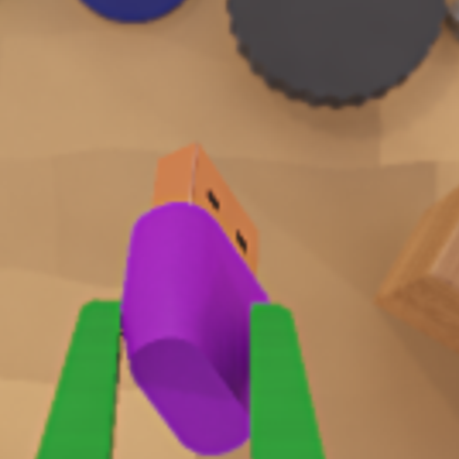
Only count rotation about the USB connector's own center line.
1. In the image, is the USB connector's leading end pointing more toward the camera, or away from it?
Away
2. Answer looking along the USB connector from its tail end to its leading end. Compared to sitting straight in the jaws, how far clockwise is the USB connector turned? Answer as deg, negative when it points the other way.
-31
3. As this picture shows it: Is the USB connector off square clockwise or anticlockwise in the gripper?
Anticlockwise
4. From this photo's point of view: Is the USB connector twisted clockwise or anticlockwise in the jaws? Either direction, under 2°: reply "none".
Anticlockwise
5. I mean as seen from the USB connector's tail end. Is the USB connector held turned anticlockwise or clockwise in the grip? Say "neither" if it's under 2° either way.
Anticlockwise
